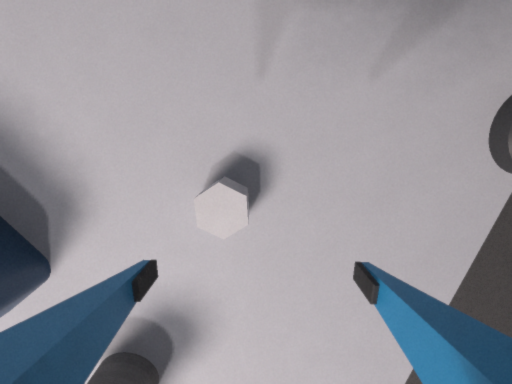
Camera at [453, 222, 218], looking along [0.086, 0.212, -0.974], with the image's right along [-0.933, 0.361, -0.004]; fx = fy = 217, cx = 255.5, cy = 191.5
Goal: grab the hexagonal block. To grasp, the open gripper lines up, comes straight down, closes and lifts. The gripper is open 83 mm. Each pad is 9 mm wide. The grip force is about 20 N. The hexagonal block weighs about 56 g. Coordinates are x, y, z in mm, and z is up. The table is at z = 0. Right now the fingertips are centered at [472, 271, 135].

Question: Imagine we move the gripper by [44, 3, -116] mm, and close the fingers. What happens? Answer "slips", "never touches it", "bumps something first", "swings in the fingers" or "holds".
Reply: holds

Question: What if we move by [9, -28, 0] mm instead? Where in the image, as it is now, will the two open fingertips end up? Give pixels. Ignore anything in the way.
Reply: [106, 216] and [313, 218]

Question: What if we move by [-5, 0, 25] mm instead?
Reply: [137, 307] and [404, 310]

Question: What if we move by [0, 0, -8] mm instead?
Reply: [165, 258] and [345, 259]
